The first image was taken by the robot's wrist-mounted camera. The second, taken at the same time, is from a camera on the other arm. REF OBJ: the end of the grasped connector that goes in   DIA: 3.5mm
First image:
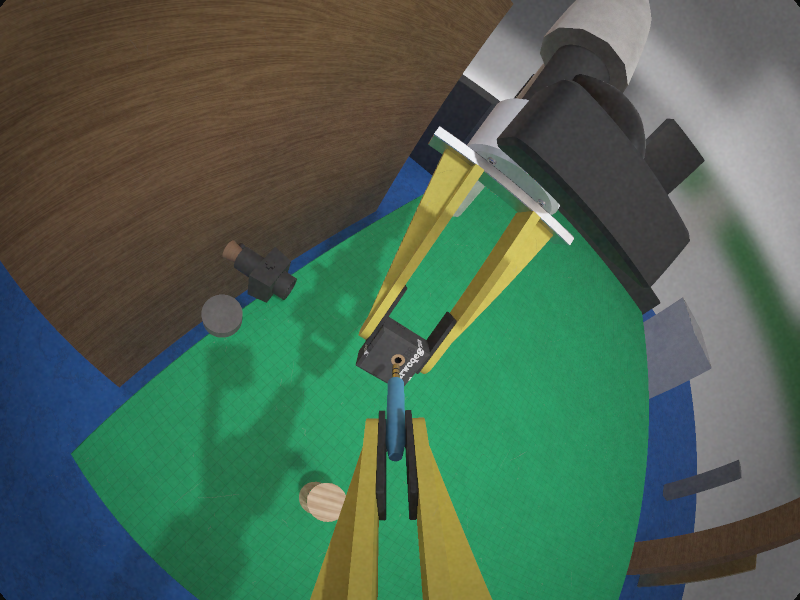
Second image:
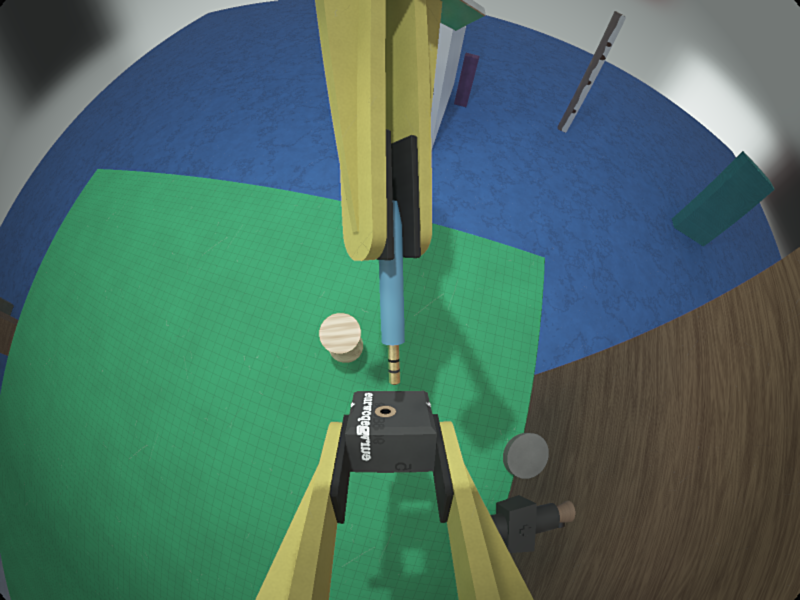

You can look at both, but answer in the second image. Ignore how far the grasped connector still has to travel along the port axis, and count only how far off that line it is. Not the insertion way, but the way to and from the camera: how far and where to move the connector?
2.7 mm farther from the camera
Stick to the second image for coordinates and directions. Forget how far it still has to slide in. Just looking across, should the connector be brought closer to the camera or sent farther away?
farther away
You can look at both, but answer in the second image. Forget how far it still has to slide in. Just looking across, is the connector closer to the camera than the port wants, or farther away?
closer
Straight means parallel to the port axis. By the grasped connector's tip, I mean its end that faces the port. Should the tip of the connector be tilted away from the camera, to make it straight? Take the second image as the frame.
Yes
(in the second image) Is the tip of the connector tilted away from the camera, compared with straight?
No
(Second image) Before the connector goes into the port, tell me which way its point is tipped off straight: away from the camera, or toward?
Toward
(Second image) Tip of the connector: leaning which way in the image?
Right
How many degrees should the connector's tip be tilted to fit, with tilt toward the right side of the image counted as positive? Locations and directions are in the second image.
-2°
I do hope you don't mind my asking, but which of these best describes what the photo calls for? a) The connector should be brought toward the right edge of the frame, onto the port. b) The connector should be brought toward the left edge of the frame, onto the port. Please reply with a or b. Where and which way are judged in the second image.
b
